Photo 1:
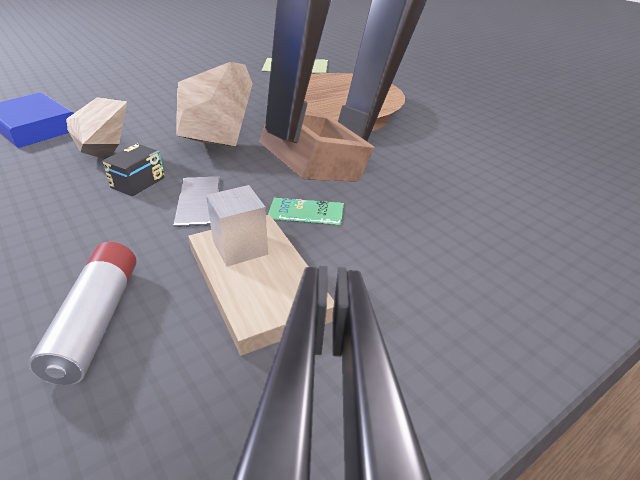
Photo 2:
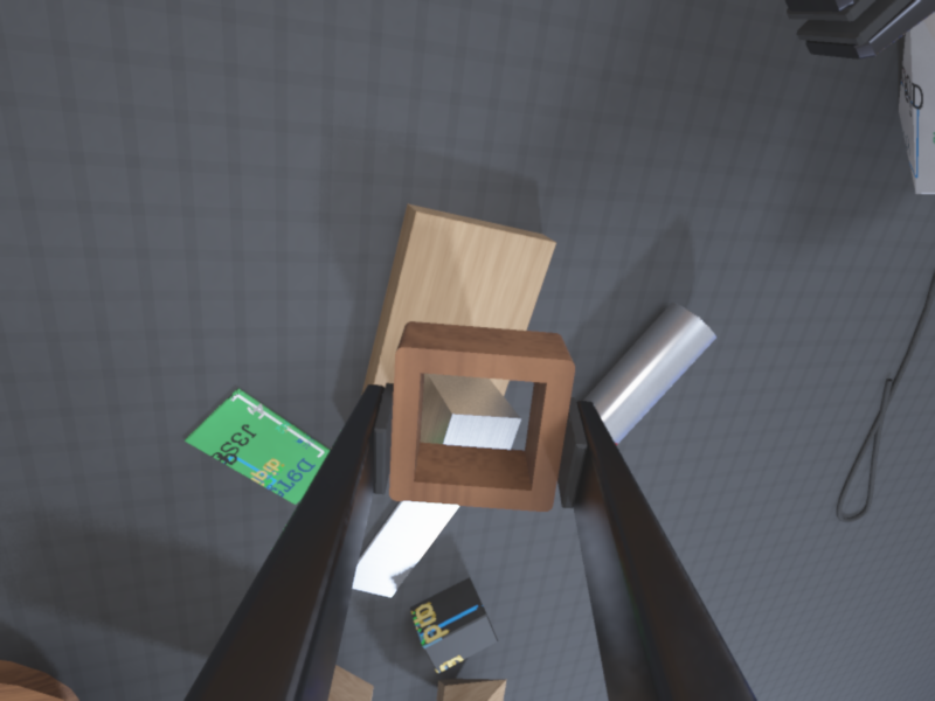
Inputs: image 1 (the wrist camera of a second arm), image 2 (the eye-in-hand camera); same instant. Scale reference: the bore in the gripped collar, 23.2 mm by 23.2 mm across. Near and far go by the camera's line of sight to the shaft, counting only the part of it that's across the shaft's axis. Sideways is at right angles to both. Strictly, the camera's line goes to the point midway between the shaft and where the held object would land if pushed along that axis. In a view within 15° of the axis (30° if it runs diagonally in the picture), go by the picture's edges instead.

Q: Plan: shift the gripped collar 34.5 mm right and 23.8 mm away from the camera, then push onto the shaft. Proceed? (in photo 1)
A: No. That move goes the wrong way. Swing the gripped collar's back end 21° left and 7° towards the camera, pivoting on its leading end. Turn it 11° clockwise, as seen from its back end. Shift the gripped collar 34.5 mm left and 23.8 mm away from the camera. Then slide it straight on.
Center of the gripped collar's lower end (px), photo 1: [309, 161]
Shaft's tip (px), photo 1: [235, 200]
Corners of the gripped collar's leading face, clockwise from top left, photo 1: [257, 141], [315, 147], [360, 182], [303, 179]
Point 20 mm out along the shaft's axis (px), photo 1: [231, 164]
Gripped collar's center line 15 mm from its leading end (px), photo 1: [322, 128]
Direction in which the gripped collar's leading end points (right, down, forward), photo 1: [-0.35, 0.82, 0.44]
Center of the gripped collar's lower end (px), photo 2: [477, 398]
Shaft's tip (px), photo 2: [477, 449]
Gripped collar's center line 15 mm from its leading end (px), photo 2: [478, 432]
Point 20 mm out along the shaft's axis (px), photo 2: [503, 491]
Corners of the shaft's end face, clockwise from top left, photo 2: [452, 414], [521, 418], [499, 480], [432, 479]
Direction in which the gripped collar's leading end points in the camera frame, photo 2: [0.01, -0.36, 0.93]
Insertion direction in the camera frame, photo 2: [-0.34, -0.44, 0.83]
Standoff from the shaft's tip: 32.6 mm
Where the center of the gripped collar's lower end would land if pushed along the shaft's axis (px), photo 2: [432, 336]
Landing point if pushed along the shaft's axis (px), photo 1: [309, 225]

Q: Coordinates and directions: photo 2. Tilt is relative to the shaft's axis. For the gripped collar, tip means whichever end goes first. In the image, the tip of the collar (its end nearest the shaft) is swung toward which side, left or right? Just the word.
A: right
